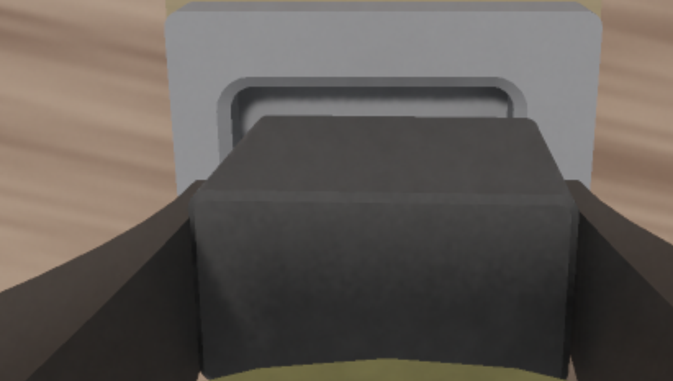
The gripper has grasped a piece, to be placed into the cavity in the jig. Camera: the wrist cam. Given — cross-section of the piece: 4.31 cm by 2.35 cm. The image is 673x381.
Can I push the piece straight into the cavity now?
No. Tilt the piece's rear end 2.7 degrees right and 2.2 degrees away from the camera, pivoting on its leading end. Shift the piece 0.38 cm left. Then guide it straight in.
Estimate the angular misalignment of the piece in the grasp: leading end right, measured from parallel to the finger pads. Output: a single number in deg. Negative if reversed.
+2.6
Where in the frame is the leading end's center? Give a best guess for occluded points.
(396, 189)
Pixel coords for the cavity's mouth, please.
(372, 169)
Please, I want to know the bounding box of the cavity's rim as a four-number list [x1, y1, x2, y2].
[227, 88, 516, 244]
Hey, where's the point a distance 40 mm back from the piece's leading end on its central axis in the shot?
(383, 281)
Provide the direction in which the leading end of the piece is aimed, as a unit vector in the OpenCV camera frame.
[0.05, -0.31, 0.95]
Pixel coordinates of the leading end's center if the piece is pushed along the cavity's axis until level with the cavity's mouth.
(395, 170)
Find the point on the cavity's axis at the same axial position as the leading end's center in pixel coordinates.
(371, 188)
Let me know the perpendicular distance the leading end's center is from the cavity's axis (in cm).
0.38 cm
